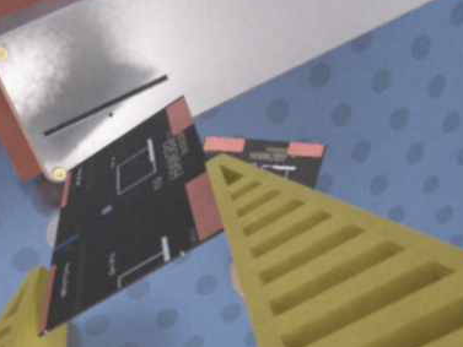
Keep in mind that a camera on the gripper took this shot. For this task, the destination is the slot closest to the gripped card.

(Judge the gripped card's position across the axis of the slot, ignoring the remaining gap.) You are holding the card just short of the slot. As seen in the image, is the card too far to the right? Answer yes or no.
Yes
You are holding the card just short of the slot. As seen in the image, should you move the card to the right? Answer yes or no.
No
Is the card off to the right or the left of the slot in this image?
The right
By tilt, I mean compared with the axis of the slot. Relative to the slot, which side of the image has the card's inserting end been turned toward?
Right
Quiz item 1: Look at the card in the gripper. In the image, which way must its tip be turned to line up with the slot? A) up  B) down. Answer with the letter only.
B
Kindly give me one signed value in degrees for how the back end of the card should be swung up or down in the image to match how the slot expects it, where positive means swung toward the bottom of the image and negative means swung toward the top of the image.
-5°
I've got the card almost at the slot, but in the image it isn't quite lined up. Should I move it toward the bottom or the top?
top
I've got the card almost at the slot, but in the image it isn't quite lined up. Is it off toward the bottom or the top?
bottom
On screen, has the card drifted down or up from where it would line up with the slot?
Down
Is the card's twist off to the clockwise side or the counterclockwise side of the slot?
counterclockwise
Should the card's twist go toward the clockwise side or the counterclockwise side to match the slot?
clockwise
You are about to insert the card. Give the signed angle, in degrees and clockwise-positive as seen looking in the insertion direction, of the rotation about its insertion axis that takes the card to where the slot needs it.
+15°
